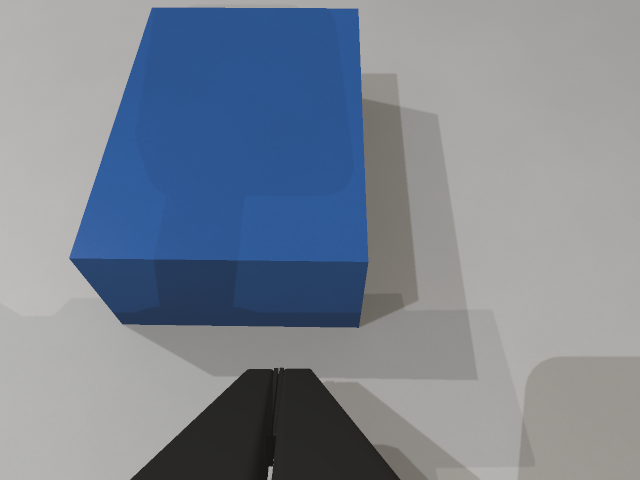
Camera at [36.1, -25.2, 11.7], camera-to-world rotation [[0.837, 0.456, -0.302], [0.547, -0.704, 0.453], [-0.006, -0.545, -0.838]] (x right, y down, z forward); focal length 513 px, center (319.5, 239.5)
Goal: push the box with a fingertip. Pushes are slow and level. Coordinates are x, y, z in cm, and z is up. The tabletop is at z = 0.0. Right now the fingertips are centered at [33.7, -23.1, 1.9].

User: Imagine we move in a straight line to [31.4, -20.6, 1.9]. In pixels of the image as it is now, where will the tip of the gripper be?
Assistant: [258, 236]

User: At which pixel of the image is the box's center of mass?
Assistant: [248, 156]

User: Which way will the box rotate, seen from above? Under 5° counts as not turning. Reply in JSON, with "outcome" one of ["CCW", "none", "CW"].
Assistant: {"outcome": "none"}
